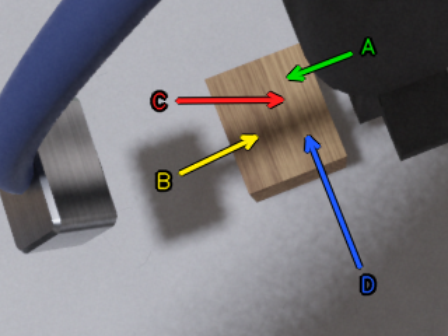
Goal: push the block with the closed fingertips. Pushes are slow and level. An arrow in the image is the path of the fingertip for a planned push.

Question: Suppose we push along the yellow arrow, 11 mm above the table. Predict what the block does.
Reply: It slides along with almost no turn.

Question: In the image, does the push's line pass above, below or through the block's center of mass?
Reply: Through it

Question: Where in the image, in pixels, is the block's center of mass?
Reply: [278, 125]

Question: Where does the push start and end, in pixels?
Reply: From [181, 173] to [255, 137]
